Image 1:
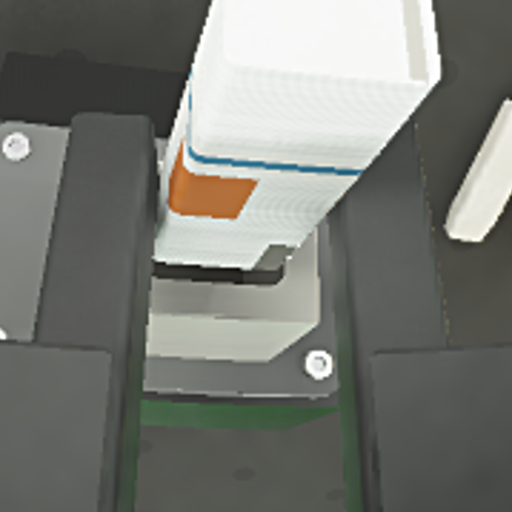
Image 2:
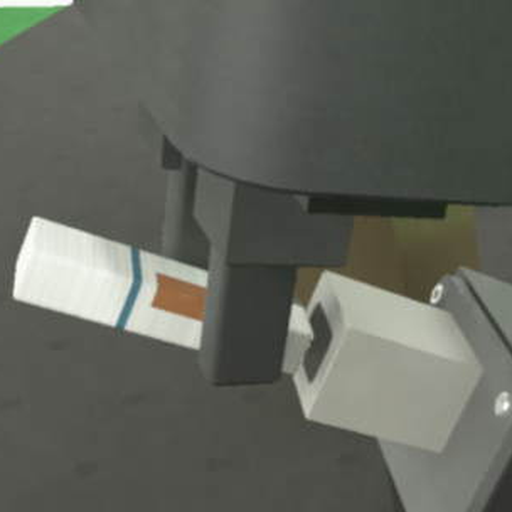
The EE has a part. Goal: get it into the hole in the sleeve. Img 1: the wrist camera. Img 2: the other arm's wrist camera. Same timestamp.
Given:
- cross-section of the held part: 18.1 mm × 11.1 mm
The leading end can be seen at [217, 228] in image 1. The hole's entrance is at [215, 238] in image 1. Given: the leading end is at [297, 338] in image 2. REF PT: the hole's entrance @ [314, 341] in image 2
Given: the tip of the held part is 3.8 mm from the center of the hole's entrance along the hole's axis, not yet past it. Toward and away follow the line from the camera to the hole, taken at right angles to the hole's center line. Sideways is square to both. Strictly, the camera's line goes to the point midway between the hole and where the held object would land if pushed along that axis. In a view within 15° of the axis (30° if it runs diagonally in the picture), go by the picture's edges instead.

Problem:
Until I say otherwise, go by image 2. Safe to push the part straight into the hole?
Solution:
Yes. It's lined up and straight, so guide it straight in.
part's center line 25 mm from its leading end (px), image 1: [257, 156]
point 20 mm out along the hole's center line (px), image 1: [244, 187]
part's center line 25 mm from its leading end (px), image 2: [179, 303]
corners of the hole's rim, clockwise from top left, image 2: [318, 297], [334, 336], [310, 387], [296, 346]
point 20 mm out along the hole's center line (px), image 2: [223, 314]
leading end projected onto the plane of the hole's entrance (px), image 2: [314, 343]
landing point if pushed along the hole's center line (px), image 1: [213, 236]
